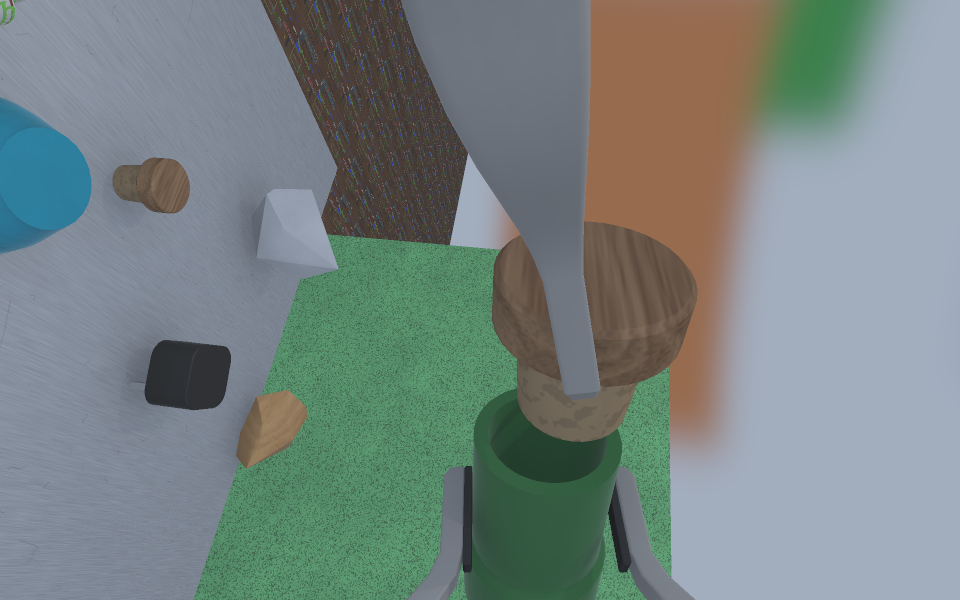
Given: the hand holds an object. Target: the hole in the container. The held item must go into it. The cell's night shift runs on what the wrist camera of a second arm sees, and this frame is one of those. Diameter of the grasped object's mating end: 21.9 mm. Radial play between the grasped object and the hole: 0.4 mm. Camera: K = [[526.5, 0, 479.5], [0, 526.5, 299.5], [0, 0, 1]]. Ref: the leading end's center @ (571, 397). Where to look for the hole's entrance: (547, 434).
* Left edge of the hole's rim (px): (489, 424)
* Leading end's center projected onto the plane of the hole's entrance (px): (566, 431)

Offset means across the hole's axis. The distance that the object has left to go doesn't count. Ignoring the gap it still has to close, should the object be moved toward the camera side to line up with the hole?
Yes
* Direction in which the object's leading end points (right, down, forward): [-0.01, 0.79, 0.61]
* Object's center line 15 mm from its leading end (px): (581, 337)

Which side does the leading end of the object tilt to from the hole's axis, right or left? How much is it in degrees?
0.8° left

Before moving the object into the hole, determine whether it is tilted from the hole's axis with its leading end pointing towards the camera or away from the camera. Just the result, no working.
Away
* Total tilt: 6.0°
